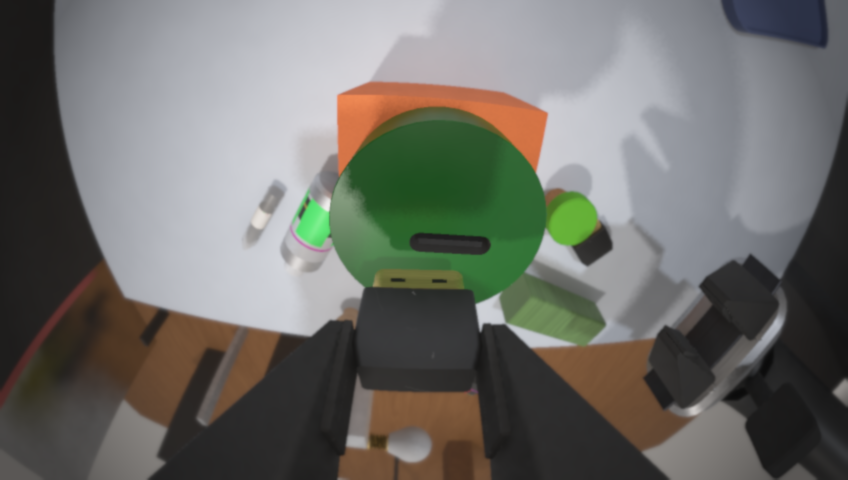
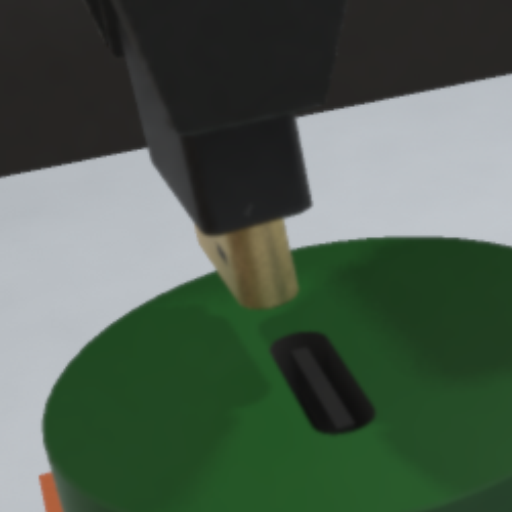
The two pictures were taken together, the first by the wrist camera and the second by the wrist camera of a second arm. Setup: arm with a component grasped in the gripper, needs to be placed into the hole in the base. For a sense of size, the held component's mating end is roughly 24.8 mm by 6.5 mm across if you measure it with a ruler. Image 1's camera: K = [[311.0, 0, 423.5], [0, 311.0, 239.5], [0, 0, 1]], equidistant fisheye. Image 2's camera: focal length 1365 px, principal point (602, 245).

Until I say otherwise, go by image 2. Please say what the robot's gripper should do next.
Twist the component 2° clockwise, as seen from its back end. Shift the component 5.8 mm right and 8.5 mm closer to the camera. Then guide it straight in.
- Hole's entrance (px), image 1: (450, 244)
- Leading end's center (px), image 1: (418, 277)
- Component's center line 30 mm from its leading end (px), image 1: (416, 369)
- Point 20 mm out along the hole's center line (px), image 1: (455, 287)
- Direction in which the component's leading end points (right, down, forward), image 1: [0.00, -0.56, 0.83]
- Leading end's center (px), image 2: (246, 266)
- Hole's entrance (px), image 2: (320, 379)
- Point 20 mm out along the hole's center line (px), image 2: (292, 219)
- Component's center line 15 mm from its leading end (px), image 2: (219, 144)
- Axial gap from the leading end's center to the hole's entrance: 11.7 mm
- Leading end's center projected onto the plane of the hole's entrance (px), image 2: (263, 354)
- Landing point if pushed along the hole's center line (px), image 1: (419, 253)
